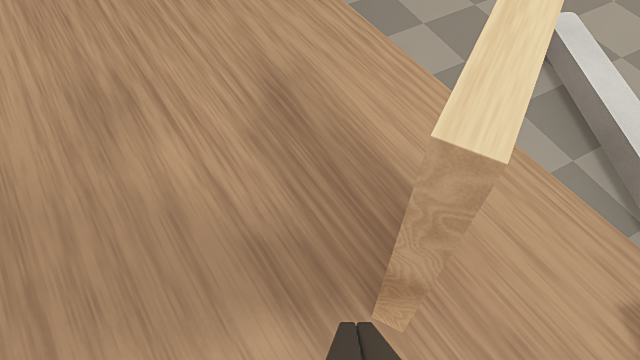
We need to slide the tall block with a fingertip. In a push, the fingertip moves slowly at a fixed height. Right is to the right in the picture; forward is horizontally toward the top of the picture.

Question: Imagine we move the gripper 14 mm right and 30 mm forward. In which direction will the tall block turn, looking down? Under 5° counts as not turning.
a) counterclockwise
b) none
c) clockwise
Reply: c
